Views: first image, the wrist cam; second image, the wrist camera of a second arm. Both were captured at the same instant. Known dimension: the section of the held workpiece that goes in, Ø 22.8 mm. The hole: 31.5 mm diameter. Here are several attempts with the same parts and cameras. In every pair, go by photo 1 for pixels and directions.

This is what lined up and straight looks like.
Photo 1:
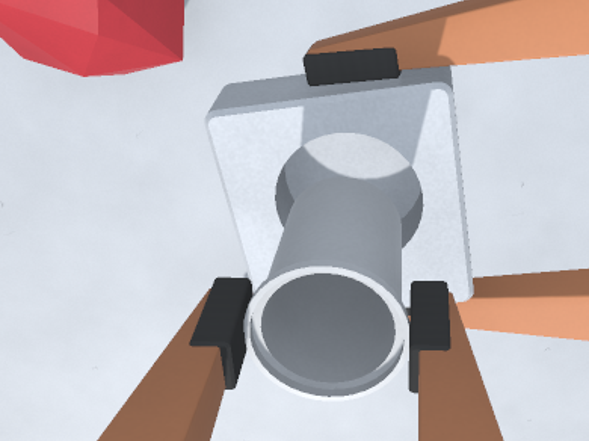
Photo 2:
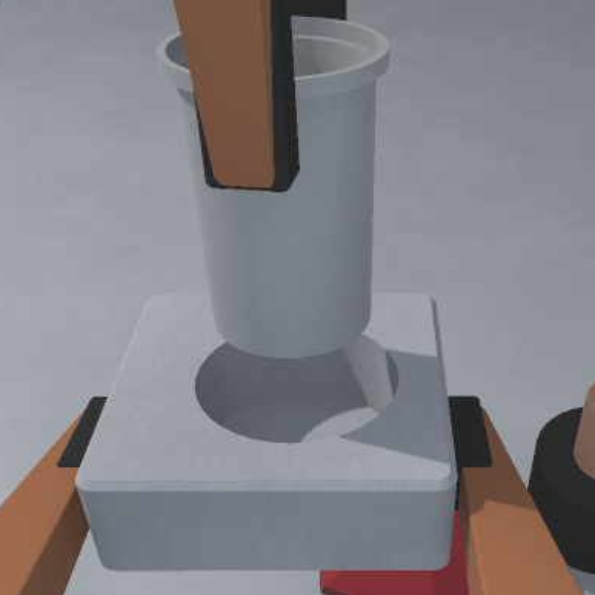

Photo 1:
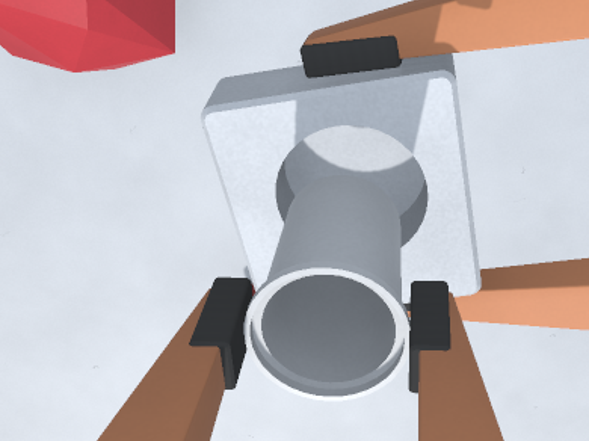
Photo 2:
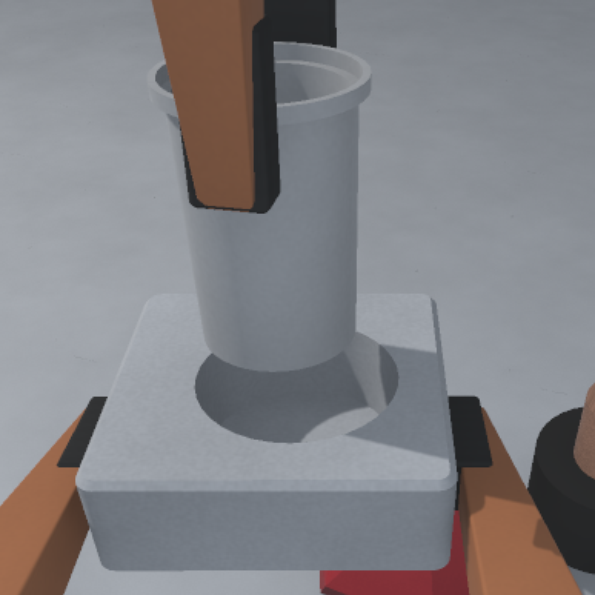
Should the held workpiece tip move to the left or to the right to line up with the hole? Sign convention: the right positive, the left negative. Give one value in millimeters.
1
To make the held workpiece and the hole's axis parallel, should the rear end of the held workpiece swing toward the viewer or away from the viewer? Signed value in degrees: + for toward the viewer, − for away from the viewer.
0
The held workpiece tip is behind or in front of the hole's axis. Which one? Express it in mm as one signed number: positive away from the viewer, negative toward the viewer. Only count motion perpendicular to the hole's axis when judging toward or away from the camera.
3
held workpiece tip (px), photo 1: (343, 227)
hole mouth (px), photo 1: (351, 197)

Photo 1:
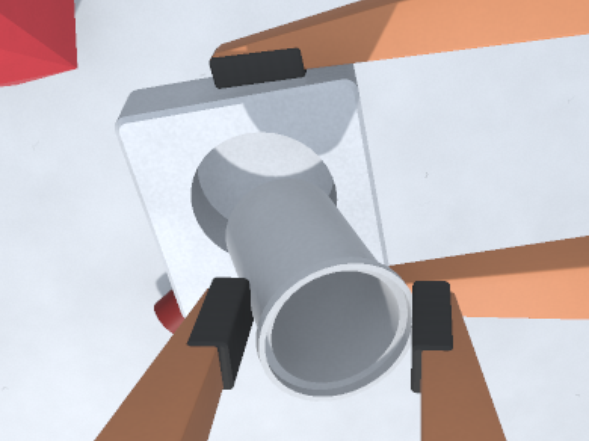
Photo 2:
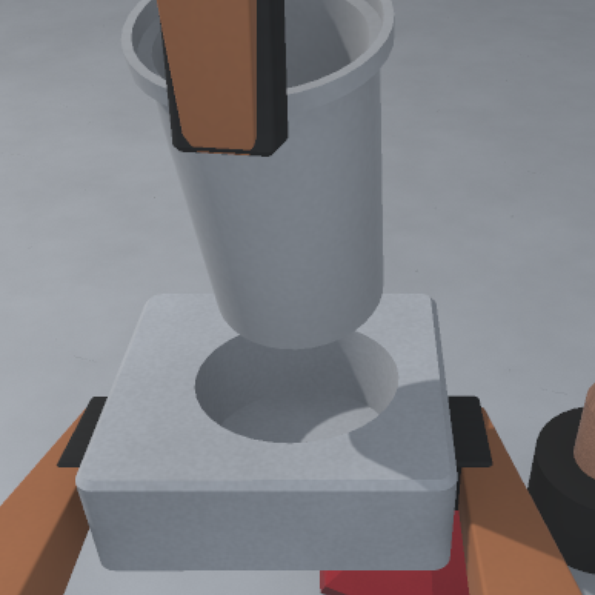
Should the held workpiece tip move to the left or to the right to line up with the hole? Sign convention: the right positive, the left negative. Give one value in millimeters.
-4
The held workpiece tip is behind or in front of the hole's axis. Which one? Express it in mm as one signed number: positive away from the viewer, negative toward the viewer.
-3
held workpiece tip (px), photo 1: (283, 231)
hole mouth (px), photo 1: (264, 200)

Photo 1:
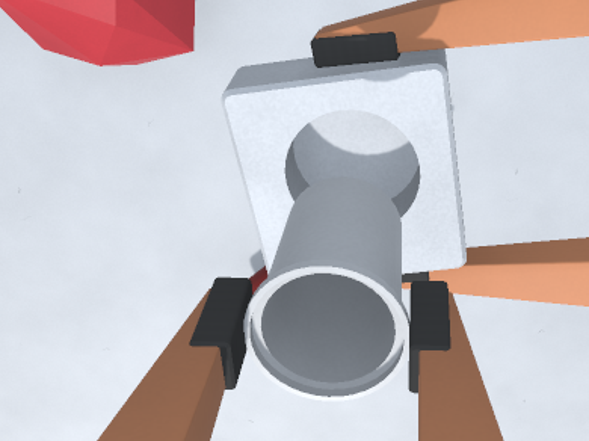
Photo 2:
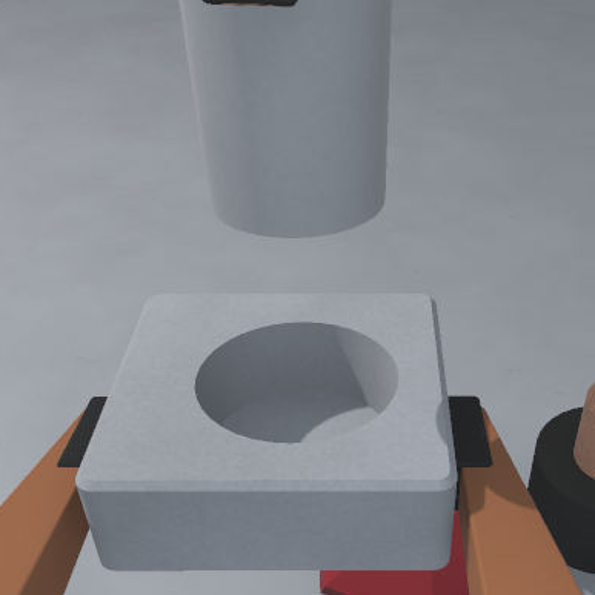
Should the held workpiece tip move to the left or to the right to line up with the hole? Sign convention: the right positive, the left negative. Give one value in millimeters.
0
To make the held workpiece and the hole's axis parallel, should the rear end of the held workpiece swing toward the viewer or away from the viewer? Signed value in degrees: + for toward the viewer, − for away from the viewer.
0
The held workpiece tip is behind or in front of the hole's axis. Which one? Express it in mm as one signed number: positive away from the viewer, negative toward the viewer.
-2
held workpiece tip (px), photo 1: (345, 229)
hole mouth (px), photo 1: (352, 175)

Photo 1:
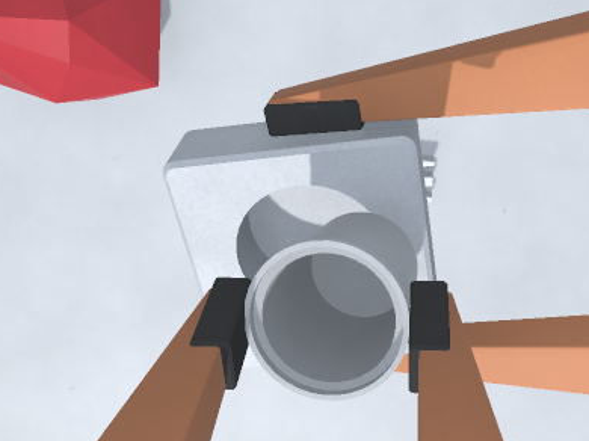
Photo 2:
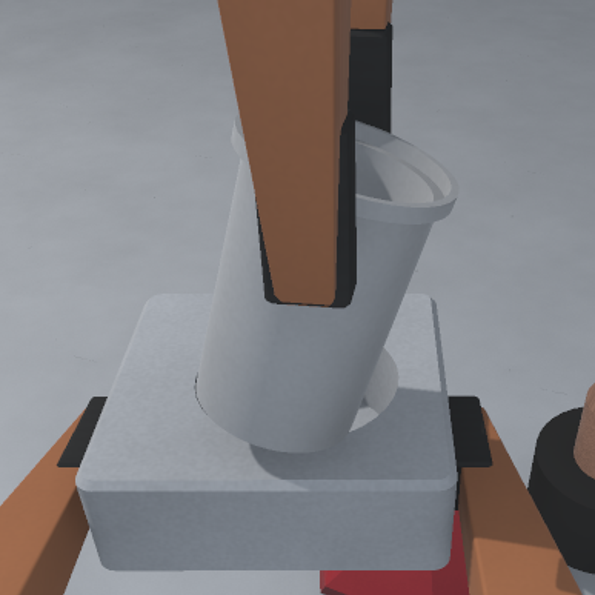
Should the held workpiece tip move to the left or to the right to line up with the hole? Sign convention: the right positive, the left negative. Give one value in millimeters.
-11
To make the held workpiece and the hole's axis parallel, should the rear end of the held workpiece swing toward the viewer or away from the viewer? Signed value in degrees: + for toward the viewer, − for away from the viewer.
-16
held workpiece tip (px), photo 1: (362, 267)
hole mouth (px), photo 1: (312, 254)

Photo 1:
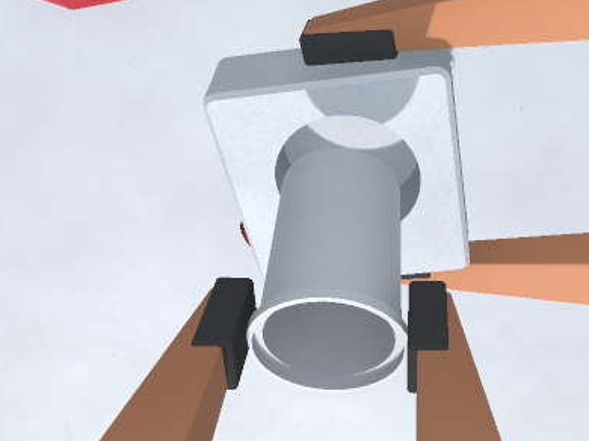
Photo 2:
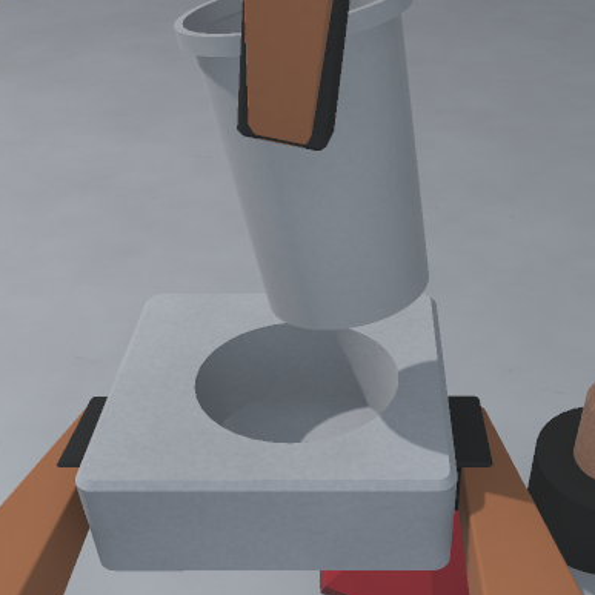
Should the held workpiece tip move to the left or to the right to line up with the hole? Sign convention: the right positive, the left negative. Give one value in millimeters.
1
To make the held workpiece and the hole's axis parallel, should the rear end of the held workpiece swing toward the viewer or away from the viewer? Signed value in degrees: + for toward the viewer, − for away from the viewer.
9
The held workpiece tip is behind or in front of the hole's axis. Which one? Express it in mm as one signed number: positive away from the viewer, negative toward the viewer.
-8
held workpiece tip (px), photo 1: (341, 193)
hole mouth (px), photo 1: (348, 180)
